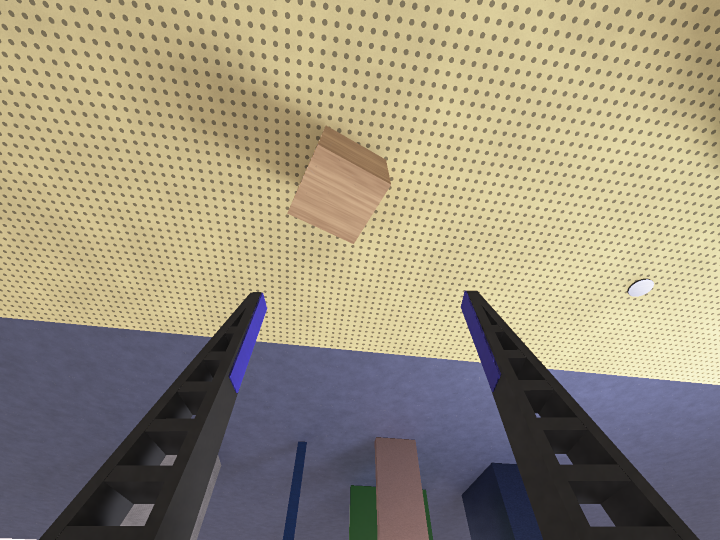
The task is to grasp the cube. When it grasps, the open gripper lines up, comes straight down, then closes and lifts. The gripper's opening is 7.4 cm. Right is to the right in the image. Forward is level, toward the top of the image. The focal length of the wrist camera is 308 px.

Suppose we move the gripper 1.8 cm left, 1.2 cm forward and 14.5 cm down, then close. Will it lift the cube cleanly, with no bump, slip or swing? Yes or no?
No

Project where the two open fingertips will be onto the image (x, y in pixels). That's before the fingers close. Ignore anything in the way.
(287, 154) and (388, 152)

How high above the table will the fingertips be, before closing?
3.0 cm
